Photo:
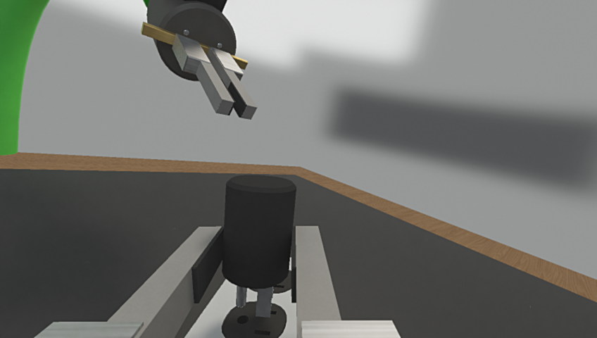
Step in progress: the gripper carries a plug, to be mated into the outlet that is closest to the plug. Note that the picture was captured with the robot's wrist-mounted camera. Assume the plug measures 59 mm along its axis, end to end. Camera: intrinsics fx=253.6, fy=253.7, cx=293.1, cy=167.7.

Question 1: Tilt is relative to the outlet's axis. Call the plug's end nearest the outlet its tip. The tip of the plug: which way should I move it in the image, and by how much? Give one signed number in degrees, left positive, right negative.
-5.1°
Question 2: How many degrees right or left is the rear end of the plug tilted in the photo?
5.1° right.
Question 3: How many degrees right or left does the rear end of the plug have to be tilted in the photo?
5.1° left.
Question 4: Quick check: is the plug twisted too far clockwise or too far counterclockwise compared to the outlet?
counterclockwise
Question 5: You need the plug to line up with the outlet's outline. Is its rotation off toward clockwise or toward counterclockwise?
It's off toward counterclockwise.
